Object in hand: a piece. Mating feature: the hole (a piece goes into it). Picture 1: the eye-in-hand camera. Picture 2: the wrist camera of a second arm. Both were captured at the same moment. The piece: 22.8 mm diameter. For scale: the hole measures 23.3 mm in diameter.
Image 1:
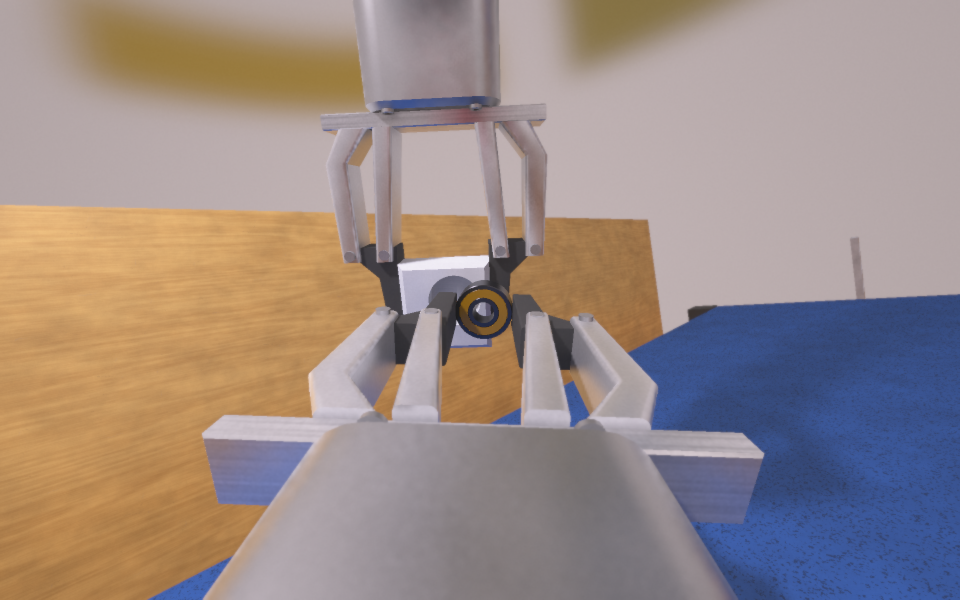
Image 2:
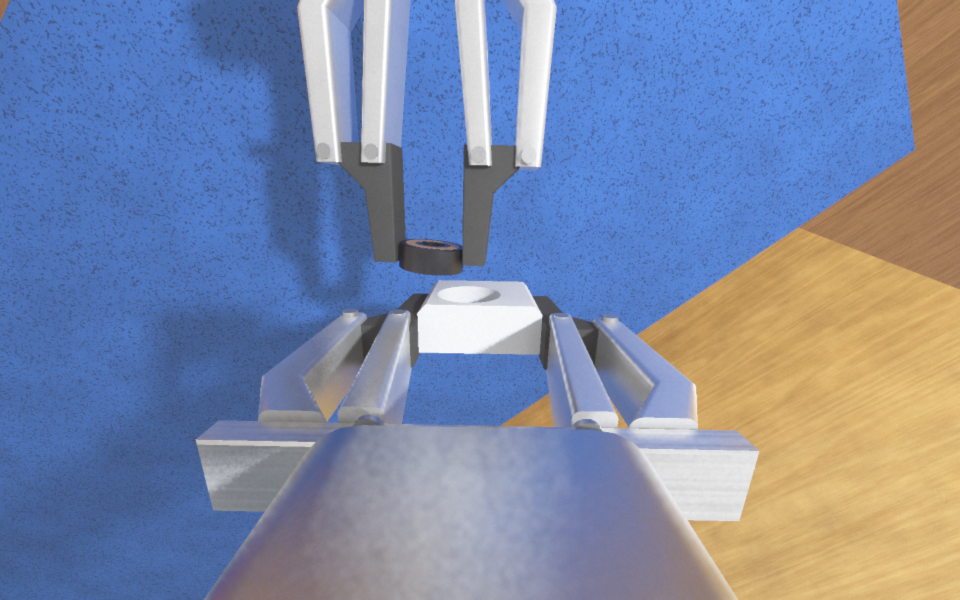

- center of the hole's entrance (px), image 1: [454, 300]
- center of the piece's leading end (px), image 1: [485, 306]
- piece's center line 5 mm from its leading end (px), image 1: [484, 310]
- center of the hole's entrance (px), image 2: [469, 293]
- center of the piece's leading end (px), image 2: [431, 267]
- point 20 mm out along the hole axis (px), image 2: [469, 239]
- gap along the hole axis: 10 mm
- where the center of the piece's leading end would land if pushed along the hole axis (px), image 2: [431, 293]
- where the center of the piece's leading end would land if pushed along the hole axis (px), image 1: [485, 299]

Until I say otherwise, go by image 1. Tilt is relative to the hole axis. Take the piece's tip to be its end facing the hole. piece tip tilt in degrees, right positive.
6

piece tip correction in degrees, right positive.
-6

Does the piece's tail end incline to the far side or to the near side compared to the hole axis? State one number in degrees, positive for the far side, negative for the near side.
0

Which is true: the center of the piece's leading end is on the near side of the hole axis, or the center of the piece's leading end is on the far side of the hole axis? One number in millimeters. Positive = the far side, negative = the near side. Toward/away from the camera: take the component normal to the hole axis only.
-2

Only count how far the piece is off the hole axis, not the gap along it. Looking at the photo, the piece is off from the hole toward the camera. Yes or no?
Yes
